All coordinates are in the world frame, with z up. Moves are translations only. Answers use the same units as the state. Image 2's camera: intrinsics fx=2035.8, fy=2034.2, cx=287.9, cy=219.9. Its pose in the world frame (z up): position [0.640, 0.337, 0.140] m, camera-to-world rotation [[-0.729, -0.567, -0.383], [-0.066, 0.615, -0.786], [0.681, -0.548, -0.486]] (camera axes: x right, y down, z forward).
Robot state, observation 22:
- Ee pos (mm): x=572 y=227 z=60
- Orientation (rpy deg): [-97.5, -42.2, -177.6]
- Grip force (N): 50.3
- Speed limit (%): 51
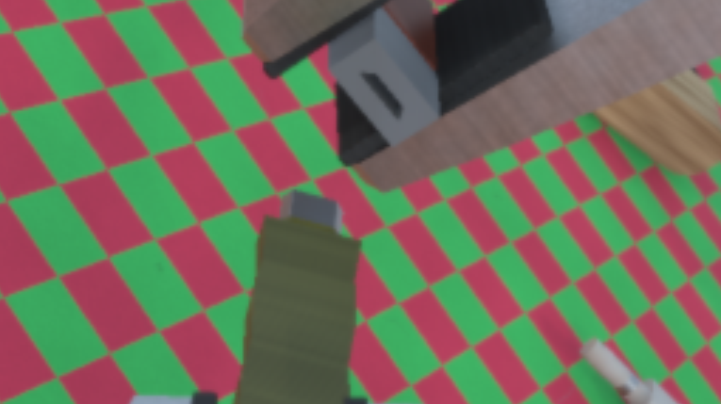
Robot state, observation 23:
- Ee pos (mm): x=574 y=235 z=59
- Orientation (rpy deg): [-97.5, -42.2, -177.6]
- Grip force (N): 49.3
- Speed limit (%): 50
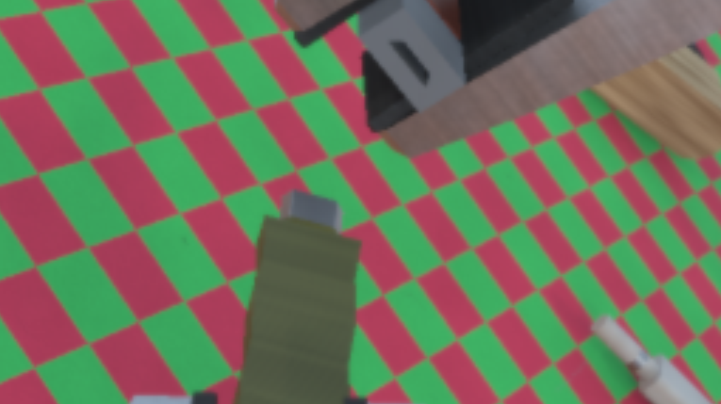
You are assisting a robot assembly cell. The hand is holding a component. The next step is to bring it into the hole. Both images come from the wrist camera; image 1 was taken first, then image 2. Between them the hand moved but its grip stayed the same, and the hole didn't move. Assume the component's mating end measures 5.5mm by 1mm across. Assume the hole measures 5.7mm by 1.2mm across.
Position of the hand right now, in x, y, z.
x=574 y=235 z=59

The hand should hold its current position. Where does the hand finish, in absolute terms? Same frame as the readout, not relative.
x=574 y=235 z=59

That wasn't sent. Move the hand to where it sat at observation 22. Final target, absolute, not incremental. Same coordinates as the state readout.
x=572 y=227 z=60
